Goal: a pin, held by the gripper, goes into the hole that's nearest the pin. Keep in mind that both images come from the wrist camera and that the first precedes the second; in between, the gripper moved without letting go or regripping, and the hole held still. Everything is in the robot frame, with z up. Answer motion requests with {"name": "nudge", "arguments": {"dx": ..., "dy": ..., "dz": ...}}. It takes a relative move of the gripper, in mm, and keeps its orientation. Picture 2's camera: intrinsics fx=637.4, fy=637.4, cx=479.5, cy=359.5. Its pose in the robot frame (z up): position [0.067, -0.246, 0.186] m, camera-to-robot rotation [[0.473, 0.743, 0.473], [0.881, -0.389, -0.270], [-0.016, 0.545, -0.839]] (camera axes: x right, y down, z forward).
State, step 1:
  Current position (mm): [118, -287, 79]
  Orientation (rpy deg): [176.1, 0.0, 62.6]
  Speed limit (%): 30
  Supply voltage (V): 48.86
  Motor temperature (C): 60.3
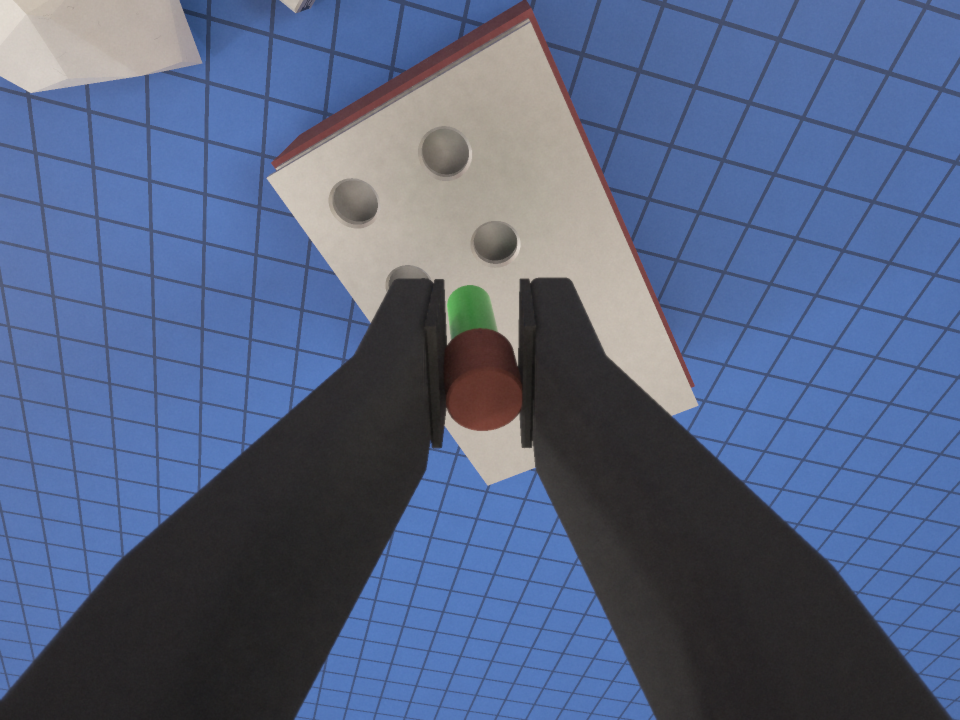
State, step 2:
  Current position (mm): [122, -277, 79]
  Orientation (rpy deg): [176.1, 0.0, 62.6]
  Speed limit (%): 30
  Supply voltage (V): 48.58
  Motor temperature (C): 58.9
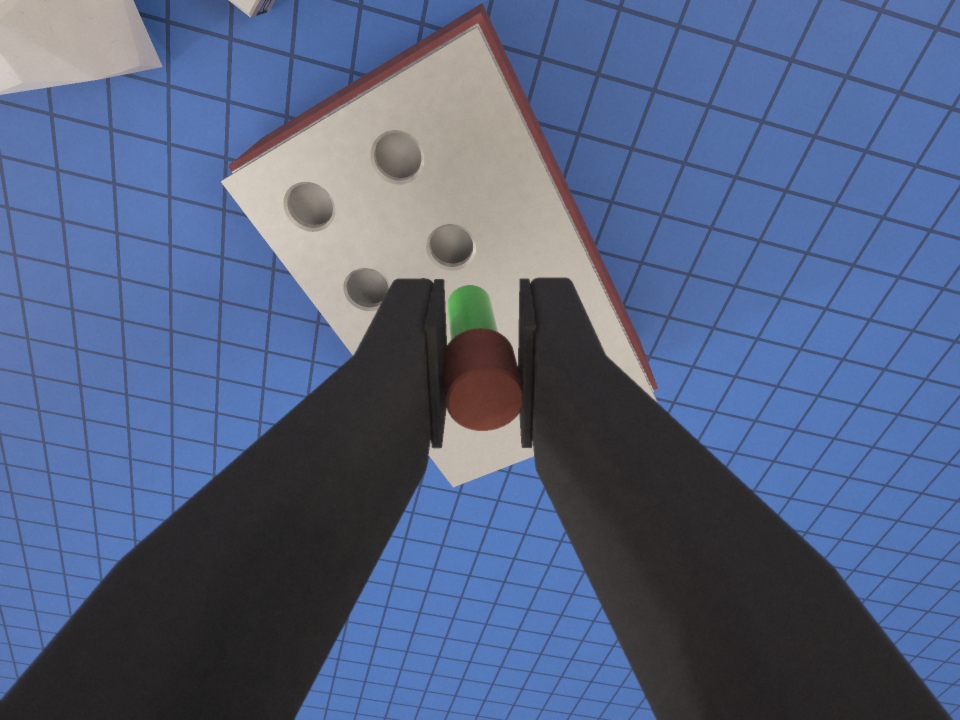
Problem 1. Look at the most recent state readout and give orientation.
[176.1, 0.0, 62.6]
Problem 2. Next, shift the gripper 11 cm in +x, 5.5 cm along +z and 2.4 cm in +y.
{"name": "nudge", "arguments": {"dx": 110, "dy": 24, "dz": 55}}
